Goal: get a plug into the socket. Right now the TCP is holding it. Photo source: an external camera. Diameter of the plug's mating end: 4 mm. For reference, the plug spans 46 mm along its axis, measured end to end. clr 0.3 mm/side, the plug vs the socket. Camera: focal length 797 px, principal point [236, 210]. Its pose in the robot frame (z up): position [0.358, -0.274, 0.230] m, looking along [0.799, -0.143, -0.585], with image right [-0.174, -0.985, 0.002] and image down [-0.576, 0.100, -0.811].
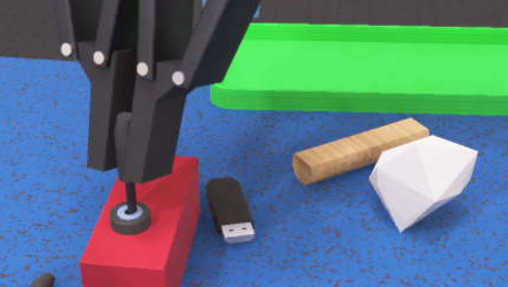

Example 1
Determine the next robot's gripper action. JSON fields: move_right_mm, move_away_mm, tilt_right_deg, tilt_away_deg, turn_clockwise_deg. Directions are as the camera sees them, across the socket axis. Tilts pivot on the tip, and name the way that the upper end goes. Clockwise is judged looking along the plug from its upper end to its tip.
{"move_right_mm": -1.1, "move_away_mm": 0.2, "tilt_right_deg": -1, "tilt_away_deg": 3, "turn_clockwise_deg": 0}
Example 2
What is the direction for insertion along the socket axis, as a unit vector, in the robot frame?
[0.00, 0.00, -1.00]
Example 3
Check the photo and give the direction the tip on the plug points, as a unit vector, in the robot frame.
[0.05, 0.01, -1.00]
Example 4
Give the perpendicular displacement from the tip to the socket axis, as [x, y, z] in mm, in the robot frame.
[0.2, 1.1, 0.0]
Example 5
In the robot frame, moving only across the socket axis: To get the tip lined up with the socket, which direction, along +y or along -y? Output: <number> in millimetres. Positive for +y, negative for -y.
+1.1
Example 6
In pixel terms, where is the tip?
[132, 211]
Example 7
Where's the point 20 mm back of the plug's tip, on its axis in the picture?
[129, 172]
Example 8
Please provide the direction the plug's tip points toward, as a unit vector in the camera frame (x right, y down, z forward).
[-0.02, 0.78, 0.63]
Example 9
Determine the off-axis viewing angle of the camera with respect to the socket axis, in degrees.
54
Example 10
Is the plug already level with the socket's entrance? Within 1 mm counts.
yes
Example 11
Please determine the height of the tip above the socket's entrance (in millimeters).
0.2
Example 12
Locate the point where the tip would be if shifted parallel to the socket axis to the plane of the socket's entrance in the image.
[132, 212]
